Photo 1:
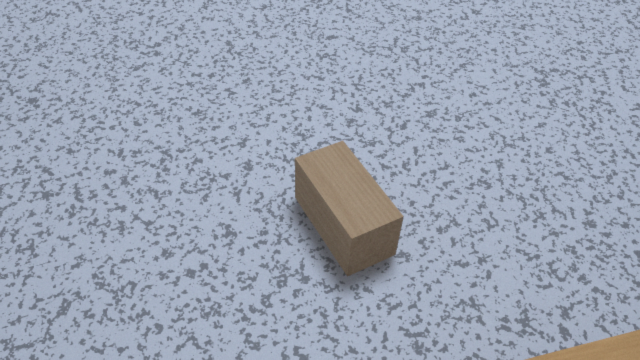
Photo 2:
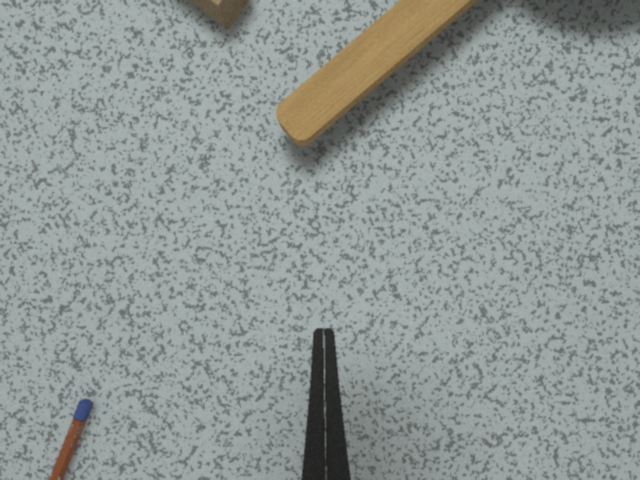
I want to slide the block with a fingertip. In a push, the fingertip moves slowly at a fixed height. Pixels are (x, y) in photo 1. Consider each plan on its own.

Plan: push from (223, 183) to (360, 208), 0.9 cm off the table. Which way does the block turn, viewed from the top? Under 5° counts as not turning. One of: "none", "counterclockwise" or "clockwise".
clockwise

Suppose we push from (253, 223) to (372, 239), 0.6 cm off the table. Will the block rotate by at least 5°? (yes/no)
yes
